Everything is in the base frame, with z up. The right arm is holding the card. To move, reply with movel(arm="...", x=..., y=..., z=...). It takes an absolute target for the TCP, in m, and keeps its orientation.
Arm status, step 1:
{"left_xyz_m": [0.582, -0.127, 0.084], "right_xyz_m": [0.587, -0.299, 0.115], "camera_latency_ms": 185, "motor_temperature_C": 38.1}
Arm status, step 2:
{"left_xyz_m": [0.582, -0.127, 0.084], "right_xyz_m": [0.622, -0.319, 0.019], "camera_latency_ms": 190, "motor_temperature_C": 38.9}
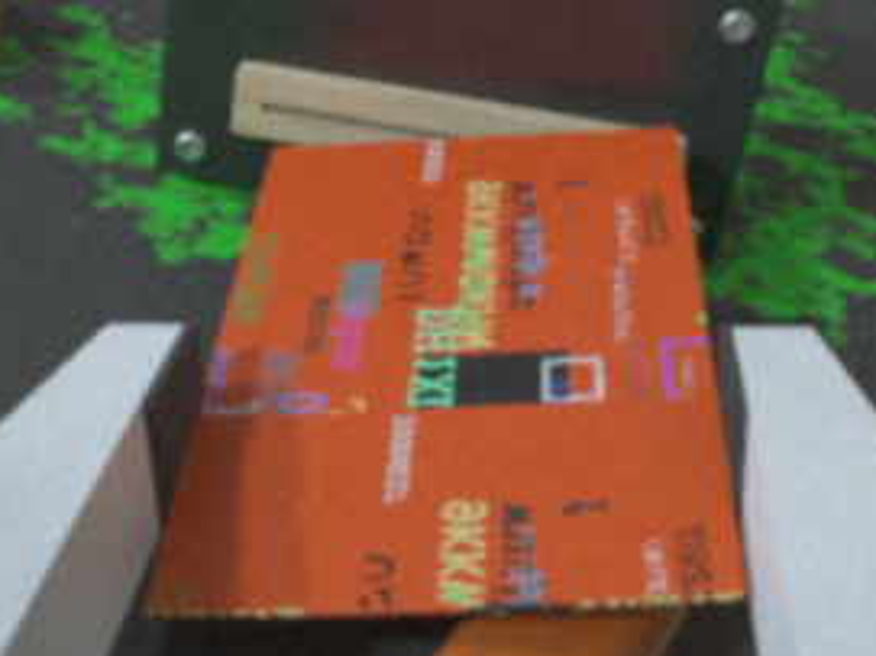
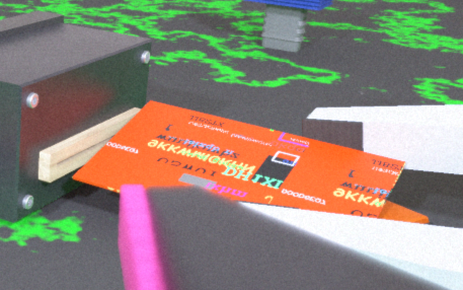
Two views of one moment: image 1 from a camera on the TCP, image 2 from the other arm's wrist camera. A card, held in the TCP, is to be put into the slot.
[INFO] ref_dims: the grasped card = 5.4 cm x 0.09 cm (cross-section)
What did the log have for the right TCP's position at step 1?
[0.587, -0.299, 0.115]

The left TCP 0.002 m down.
movel(arm="left", x=0.582, y=-0.127, z=0.082)

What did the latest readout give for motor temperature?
38.9 C
